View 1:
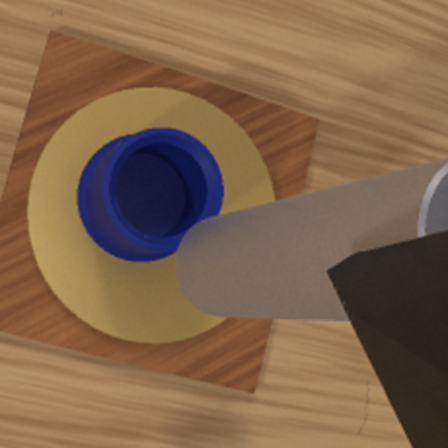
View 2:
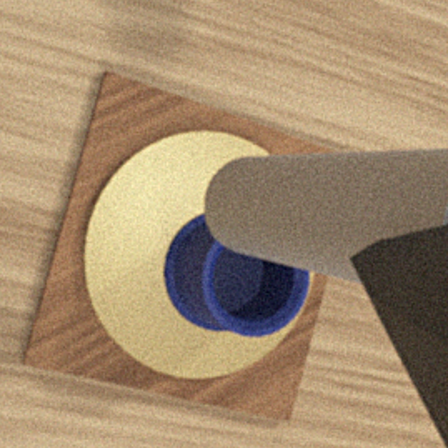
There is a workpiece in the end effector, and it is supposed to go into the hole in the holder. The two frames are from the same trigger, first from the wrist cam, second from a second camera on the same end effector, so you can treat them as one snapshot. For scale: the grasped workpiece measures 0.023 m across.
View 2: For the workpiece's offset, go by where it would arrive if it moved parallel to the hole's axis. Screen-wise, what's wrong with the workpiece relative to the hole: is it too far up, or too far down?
It's too far up on the screen.
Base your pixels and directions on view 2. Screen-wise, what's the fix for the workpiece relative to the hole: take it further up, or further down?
Take it further down on the screen.
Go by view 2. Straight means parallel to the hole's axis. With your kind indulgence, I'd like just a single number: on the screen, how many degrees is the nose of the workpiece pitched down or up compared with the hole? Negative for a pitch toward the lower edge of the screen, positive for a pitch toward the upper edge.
+1.6°
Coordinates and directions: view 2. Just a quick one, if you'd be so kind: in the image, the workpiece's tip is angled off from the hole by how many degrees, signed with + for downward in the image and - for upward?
-1.6°
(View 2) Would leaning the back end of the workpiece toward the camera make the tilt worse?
Yes
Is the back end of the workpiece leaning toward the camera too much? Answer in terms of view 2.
Yes
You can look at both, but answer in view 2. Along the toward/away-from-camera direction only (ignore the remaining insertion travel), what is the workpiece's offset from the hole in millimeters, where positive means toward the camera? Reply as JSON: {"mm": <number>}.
{"mm": 11.8}
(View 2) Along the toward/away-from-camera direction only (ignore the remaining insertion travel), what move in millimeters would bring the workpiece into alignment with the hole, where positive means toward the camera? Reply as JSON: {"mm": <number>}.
{"mm": -11.8}
